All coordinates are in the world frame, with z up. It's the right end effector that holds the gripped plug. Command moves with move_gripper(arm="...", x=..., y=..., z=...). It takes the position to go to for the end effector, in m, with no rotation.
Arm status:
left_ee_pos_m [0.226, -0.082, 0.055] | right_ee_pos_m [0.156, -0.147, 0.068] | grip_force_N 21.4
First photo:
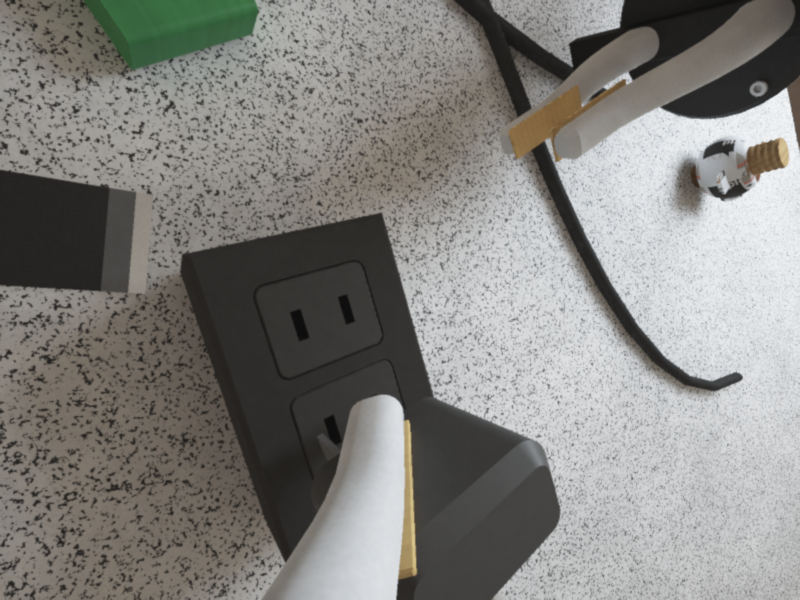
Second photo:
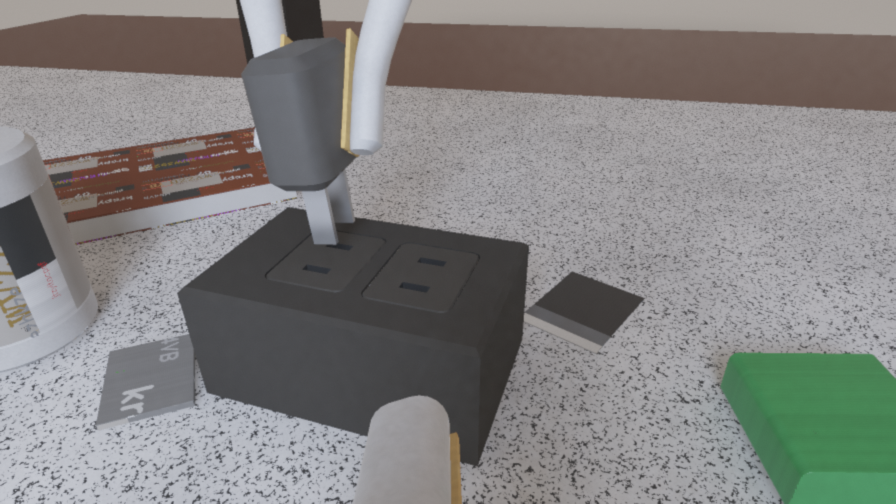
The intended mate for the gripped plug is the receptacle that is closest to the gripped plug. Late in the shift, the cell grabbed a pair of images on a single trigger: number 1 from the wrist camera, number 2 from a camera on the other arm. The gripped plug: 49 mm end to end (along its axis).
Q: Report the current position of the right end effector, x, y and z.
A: [0.156, -0.147, 0.068]
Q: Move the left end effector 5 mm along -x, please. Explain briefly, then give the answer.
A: Now at [0.226, -0.082, 0.055]
Move by [-0.005, 0.000, 0.000]
x: 0.226 - 0.005 = 0.221
y: -0.082 + 0.000 = -0.082
z: 0.055 + 0.000 = 0.055
Answer: move_gripper(arm="left", x=0.221, y=-0.082, z=0.055)
